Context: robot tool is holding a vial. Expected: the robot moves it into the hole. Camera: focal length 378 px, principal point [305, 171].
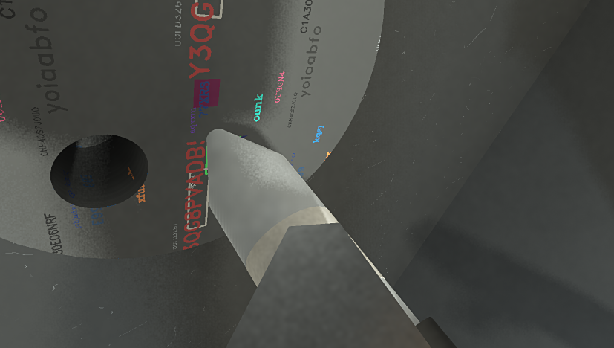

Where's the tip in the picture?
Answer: [215, 136]
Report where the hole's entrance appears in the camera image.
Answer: [102, 173]
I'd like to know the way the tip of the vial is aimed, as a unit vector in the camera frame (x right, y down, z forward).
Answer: [-0.56, -0.66, 0.50]
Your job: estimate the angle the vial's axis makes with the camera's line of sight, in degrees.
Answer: 48°
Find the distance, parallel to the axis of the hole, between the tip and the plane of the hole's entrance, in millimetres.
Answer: 7.3 mm
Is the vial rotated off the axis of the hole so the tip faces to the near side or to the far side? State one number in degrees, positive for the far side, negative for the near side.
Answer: -11
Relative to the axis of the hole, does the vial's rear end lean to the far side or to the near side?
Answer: far side
